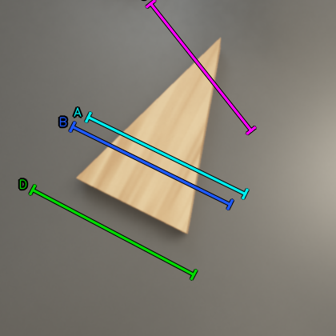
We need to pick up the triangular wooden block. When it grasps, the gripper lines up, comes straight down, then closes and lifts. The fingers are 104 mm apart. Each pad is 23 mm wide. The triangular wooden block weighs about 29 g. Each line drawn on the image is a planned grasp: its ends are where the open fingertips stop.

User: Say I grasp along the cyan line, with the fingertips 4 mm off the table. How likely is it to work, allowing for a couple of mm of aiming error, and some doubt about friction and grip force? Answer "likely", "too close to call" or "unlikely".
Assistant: likely
